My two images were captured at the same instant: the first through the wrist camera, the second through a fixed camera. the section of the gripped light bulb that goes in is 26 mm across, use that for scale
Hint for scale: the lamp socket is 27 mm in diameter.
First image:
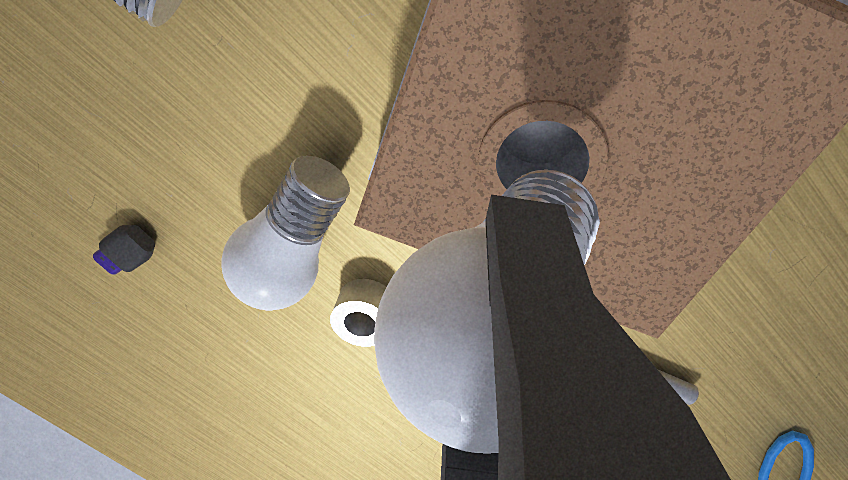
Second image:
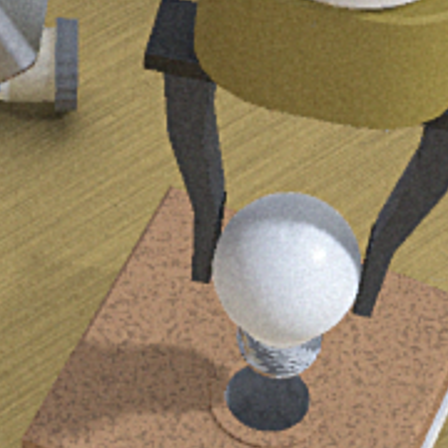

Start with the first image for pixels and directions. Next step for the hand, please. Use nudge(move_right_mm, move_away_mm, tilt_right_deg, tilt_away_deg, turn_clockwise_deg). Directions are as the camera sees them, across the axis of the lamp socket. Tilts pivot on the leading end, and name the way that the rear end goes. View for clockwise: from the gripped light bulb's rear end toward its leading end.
nudge(-1.3, -0.4, 15, 6, 0)
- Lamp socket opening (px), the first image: (542, 163)
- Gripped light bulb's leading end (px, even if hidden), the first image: (549, 213)
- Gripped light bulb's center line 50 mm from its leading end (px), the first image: (489, 327)
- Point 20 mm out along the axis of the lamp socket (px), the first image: (543, 198)
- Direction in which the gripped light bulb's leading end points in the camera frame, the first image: [0.40, -0.49, 0.77]
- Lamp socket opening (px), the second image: (267, 397)
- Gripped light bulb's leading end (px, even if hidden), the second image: (278, 341)
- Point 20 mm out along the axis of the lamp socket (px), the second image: (275, 358)
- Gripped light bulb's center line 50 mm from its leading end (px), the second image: (286, 272)
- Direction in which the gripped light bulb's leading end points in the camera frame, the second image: [0.03, 0.24, 0.97]
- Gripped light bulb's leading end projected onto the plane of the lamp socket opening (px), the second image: (268, 393)
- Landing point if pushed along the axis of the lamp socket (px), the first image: (546, 164)
